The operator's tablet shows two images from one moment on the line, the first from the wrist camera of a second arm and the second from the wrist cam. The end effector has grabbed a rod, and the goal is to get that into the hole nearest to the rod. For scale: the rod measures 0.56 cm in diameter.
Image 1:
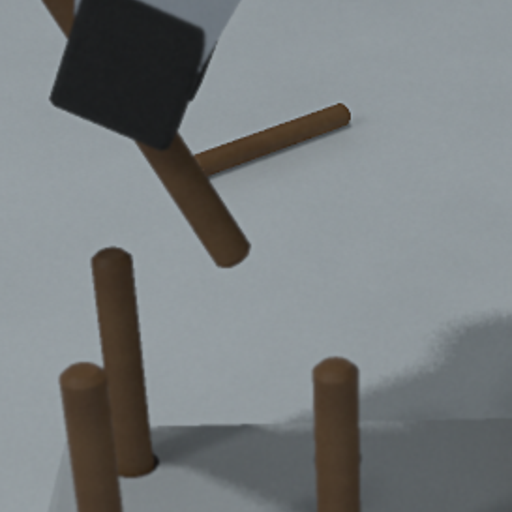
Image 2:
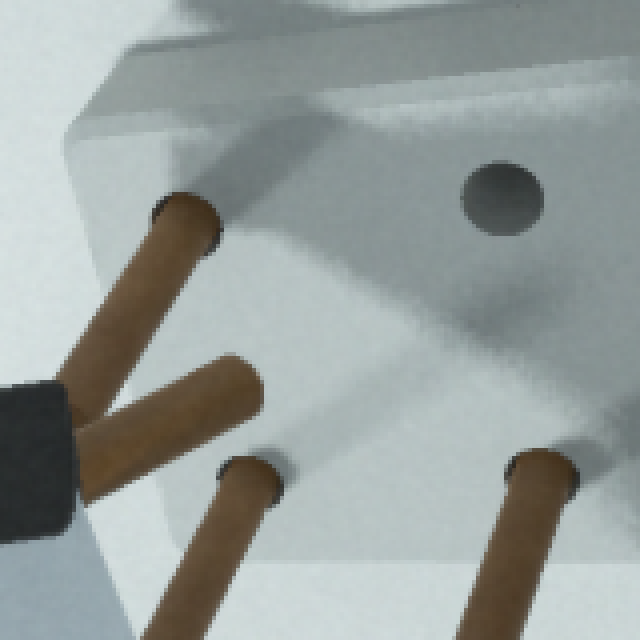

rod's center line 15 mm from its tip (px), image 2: [105, 456]
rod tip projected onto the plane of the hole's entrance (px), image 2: [351, 187]
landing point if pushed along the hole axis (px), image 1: [249, 451]
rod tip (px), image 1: [237, 260]
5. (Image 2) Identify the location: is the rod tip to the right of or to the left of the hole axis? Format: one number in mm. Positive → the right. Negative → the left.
-12.7
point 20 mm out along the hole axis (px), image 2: [451, 318]
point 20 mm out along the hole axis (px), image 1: [335, 344]
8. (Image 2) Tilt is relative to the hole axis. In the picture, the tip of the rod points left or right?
right
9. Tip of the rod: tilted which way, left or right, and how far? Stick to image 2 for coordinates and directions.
29° to the right
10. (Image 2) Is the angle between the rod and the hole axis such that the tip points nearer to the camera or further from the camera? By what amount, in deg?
nearer, 10°
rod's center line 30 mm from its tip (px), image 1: [115, 73]
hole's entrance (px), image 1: [337, 458]
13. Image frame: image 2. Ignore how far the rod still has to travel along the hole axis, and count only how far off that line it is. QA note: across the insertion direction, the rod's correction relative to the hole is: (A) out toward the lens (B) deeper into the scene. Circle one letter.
A
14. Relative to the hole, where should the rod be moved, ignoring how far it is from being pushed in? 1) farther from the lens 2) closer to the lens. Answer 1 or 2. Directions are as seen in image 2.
2
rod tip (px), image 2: [247, 381]
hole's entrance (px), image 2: [502, 200]
